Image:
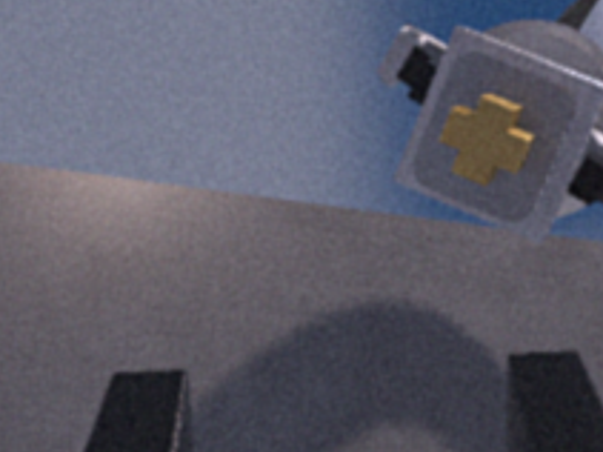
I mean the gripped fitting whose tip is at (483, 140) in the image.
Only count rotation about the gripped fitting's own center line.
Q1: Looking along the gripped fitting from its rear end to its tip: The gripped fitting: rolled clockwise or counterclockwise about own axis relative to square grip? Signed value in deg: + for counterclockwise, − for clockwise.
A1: -8

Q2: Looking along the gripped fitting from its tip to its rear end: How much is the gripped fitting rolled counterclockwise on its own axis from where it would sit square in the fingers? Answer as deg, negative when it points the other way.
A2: 8

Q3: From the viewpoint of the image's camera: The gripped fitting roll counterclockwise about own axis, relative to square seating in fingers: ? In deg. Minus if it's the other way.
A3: 8

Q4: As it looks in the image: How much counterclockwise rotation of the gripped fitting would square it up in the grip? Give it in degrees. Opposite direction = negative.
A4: -8
